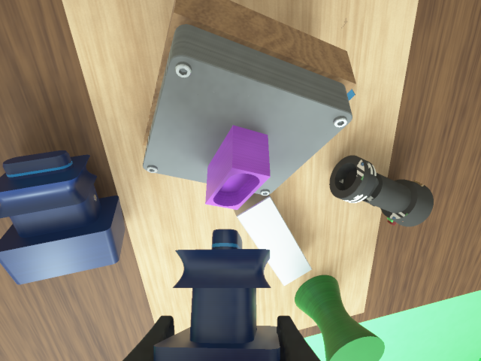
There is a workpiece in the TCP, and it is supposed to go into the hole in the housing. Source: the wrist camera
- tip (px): [228, 234]
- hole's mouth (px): [235, 191]
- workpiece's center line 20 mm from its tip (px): [227, 282]
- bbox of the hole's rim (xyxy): [213, 173, 259, 206]
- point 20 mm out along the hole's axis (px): [234, 230]
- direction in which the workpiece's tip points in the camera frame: [0.00, -0.94, 0.34]
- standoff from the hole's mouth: 22.6 mm
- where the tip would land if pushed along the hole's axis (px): [229, 190]
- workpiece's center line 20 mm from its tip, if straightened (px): [227, 281]
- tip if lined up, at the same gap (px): [234, 236]

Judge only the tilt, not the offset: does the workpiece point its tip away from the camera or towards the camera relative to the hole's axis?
towards

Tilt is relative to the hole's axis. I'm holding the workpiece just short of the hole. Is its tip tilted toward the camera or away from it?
Toward the camera.

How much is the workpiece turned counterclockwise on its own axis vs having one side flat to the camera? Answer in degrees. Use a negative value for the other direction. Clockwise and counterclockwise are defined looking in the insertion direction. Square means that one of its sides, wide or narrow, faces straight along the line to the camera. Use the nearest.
8

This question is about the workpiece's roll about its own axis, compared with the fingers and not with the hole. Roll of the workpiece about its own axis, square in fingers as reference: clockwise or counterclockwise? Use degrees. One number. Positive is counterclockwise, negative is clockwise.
5

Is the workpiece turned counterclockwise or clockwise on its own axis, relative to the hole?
counterclockwise

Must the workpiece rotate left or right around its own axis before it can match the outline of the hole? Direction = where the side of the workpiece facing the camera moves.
right

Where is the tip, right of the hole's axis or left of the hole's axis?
left

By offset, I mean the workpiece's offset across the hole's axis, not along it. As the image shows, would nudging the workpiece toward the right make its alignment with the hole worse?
No
